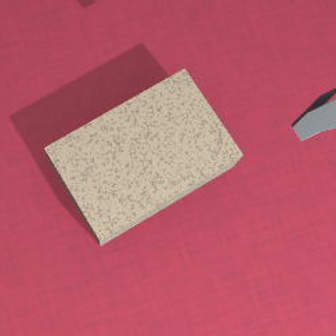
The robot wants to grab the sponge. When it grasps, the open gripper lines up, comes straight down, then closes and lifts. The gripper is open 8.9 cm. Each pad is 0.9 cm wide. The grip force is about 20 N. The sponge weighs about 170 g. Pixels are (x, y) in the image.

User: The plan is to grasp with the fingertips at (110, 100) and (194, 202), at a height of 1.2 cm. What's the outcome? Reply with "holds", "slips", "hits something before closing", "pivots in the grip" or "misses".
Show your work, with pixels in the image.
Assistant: Way in: clear.
The fingers overlap it by 1.8 cm from their tips.
Width at the pads: 6.9 cm
Once gripped, the pads press on it about 5° from head-on.
Weight: about 170 g
Center of mass: (142, 158), 0.9 cm horizontally from the middle of where it's gripped
The pads can hold that.
Answer: holds
